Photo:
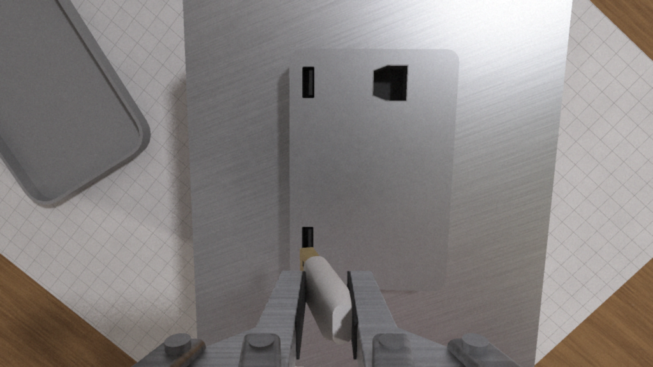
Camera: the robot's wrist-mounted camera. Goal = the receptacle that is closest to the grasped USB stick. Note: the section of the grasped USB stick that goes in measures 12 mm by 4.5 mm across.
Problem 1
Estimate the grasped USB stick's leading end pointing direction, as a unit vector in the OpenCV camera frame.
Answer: [-0.26, -0.15, 0.95]
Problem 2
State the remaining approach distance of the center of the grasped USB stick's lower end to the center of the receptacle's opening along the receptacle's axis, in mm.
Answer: 40.2 mm
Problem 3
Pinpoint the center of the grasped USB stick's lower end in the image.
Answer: (306, 265)
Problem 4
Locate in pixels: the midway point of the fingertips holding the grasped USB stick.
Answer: (326, 286)
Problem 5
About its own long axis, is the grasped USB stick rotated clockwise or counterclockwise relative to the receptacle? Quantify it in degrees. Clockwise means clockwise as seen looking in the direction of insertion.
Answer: Counterclockwise, 0.7°
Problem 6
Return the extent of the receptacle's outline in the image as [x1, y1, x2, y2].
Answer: [302, 226, 313, 254]
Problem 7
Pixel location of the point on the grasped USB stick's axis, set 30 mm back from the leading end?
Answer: (332, 306)
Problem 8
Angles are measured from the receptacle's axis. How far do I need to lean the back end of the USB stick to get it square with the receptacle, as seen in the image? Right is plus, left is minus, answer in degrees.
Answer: -17.3°
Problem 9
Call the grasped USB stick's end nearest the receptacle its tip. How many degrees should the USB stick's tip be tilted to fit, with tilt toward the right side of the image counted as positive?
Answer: 17.3°
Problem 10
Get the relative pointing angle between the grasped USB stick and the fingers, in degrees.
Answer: 15.2°
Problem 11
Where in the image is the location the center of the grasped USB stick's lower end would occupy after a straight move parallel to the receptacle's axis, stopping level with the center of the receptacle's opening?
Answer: (316, 231)
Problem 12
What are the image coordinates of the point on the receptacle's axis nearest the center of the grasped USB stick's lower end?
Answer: (295, 277)
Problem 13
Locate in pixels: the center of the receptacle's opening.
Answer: (307, 240)
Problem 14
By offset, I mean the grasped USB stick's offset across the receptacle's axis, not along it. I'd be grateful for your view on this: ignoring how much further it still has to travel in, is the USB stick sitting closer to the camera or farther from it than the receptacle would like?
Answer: closer
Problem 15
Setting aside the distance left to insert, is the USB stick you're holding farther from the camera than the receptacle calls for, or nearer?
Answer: Nearer
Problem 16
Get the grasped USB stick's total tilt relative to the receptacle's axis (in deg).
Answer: 18.0°
